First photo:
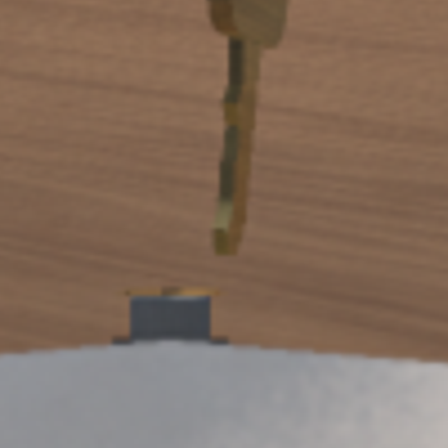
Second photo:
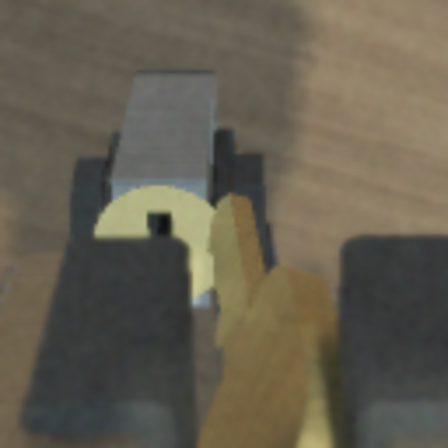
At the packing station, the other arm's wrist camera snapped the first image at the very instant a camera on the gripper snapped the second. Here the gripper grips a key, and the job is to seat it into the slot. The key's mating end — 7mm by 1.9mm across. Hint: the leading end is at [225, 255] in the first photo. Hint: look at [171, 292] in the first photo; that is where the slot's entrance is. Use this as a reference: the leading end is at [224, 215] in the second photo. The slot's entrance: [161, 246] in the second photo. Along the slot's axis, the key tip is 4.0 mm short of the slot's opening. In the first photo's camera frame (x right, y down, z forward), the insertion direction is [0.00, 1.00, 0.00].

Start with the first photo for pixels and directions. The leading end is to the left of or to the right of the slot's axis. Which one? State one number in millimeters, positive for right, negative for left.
6.3
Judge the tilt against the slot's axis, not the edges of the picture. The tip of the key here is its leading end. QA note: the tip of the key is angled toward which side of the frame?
Left
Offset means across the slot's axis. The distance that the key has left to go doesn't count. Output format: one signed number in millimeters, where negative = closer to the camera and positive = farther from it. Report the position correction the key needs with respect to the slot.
-5.4
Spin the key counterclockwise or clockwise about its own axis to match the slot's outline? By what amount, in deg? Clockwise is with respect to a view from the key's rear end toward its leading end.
counterclockwise, 20°
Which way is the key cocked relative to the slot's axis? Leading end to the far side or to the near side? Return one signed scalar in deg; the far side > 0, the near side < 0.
-2
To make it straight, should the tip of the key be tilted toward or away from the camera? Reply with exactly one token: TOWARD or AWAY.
AWAY
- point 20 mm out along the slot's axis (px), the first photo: [171, 118]
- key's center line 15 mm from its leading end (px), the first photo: [236, 129]
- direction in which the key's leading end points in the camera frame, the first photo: [-0.10, 1.00, -0.03]
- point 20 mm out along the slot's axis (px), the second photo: [144, 363]
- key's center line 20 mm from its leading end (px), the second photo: [242, 327]
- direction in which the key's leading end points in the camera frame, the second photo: [-0.10, -0.48, 0.87]
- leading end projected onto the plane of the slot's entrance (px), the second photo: [225, 195]
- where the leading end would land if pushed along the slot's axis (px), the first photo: [225, 289]
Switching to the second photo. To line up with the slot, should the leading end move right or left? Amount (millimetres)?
left, 5.6 mm
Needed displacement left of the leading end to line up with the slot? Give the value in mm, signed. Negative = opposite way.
5.6
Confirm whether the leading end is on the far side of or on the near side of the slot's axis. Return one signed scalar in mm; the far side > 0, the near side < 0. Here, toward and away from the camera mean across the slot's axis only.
-6.1
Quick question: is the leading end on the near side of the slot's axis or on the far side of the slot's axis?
near side
